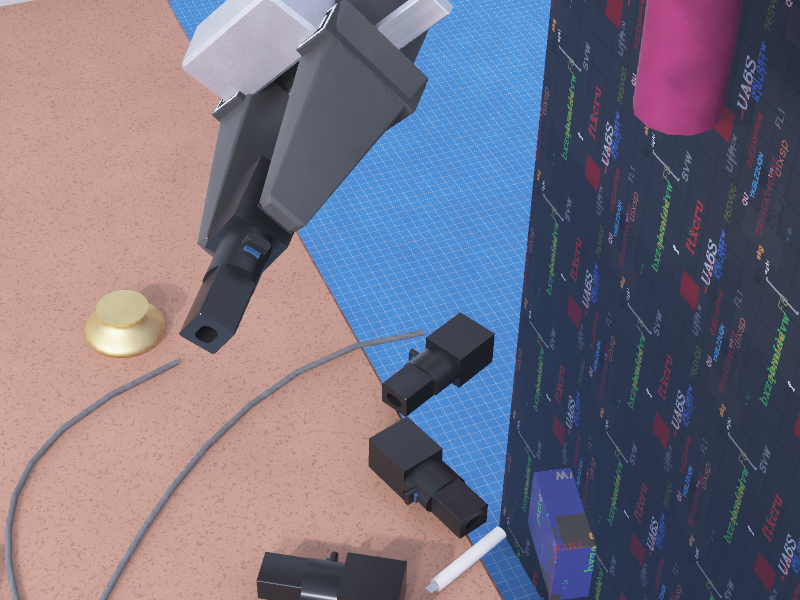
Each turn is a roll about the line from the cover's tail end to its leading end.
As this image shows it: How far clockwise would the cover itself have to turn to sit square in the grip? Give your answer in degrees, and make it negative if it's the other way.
11
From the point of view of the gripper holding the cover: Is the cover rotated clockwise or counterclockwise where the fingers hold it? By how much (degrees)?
11° clockwise
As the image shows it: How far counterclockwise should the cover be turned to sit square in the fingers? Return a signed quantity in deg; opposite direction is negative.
-11
